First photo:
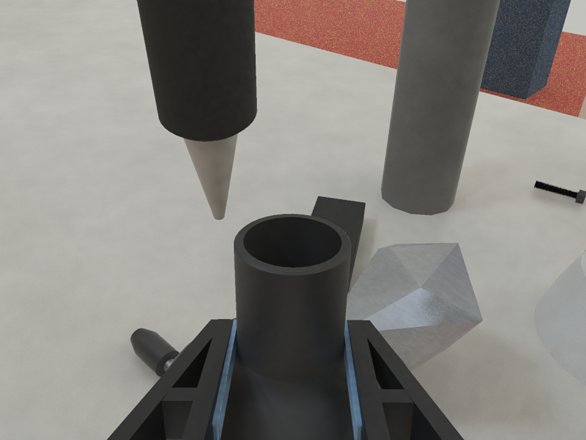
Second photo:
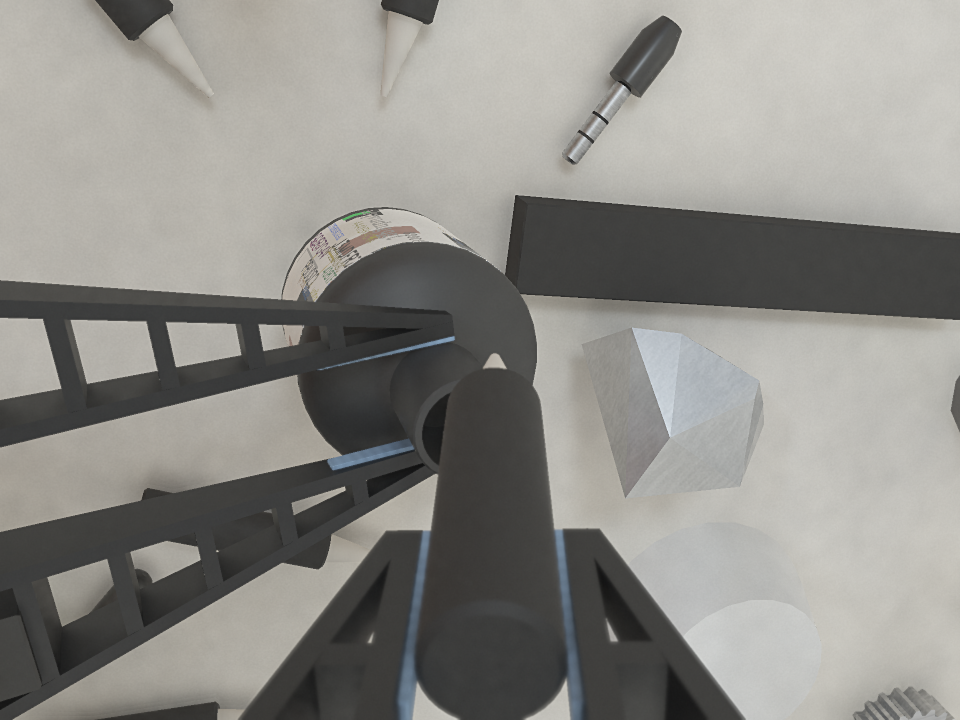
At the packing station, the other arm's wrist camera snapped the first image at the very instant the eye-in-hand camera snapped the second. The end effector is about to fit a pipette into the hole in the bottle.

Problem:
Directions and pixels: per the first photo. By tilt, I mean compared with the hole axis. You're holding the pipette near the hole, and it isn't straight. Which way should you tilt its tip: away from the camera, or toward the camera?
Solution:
toward
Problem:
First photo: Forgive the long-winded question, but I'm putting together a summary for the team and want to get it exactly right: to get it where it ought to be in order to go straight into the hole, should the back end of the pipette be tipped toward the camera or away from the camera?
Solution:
Away
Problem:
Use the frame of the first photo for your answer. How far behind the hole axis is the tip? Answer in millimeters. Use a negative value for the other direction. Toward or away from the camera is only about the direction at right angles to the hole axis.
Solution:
8
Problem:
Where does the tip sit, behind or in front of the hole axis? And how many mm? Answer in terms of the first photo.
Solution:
8 mm behind
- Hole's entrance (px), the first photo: (292, 240)
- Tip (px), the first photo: (219, 216)
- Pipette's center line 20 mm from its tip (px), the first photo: (210, 133)
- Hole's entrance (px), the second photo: (466, 430)
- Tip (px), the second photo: (494, 358)
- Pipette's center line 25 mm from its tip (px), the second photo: (494, 411)
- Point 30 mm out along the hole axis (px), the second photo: (513, 498)
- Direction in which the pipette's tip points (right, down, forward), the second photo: [0.02, -0.36, 0.93]
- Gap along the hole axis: 1 mm
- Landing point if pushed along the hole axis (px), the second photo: (493, 356)
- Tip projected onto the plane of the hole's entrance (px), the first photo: (219, 220)
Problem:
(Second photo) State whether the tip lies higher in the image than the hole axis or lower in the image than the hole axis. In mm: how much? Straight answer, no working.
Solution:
15 mm higher
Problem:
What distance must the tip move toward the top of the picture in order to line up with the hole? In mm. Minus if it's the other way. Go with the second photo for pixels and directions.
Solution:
-15
